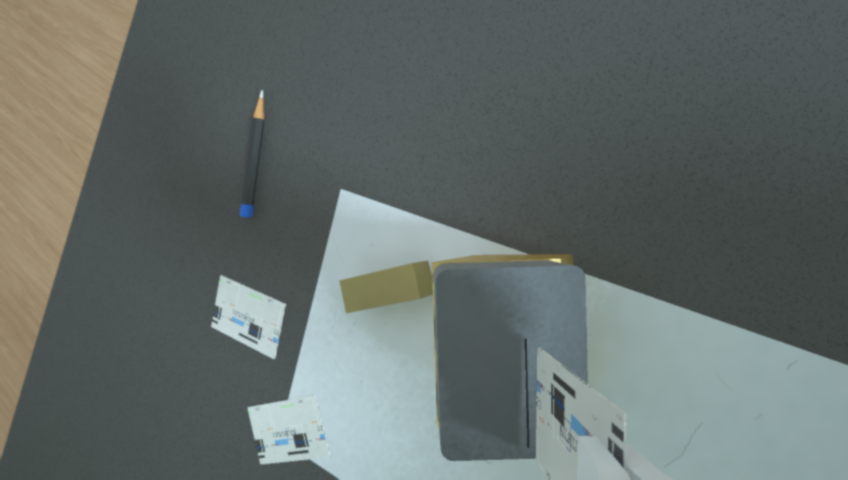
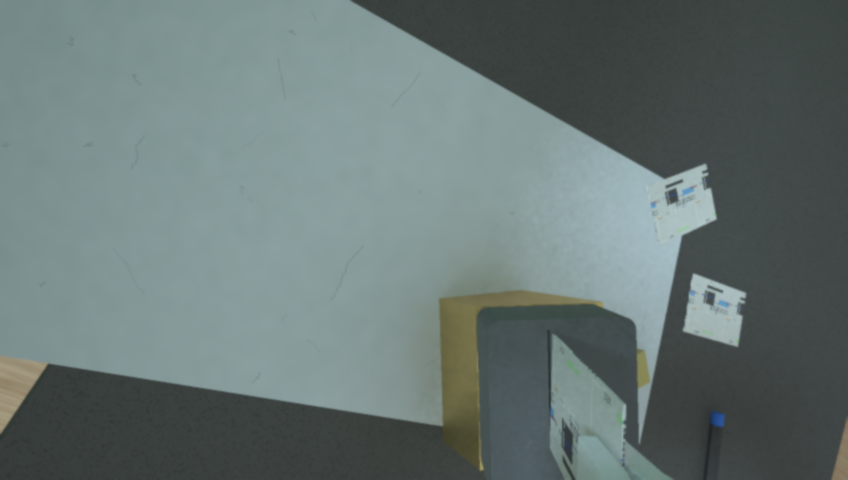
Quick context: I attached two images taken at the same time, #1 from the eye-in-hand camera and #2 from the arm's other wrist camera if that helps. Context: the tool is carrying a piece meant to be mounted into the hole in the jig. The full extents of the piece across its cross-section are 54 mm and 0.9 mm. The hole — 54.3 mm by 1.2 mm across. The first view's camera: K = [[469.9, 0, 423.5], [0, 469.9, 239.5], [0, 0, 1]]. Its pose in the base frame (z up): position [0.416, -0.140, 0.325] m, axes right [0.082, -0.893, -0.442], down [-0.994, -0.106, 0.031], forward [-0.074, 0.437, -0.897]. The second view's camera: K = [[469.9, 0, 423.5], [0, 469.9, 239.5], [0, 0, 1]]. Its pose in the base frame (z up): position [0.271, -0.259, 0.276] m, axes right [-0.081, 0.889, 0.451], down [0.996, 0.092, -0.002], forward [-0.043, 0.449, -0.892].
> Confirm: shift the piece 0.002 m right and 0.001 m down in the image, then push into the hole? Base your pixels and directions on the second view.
No. Tilt the piece's rear end 3° right, pivoting on its tip. Turn it 3° counterclockwise, as seen from its rear end. Then make that move, and push it straight in.
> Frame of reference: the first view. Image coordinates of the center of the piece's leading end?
[537, 404]
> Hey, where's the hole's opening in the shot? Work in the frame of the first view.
[527, 393]
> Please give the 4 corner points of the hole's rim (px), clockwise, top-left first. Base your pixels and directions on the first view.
[524, 340], [526, 340], [529, 445], [527, 445]
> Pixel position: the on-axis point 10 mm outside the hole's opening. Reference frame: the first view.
[531, 400]
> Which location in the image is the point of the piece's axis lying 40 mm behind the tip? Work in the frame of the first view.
[567, 440]
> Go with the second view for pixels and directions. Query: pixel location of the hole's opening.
[549, 385]
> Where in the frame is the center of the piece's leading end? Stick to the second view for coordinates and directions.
[552, 390]
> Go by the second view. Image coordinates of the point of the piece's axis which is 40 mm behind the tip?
[576, 428]
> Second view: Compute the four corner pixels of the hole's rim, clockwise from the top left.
[547, 332], [549, 332], [552, 437], [550, 437]
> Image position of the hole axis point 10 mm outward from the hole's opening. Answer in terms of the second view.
[555, 392]
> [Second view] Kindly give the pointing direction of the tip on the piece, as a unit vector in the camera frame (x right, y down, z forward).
[0.04, -0.04, 1.00]
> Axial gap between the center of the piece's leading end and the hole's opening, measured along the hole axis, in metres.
0.012 m
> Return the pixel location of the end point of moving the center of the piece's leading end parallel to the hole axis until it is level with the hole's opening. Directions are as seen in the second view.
[545, 382]
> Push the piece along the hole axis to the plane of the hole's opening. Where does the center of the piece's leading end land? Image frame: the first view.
[531, 395]
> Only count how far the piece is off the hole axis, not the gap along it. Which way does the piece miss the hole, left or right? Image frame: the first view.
right
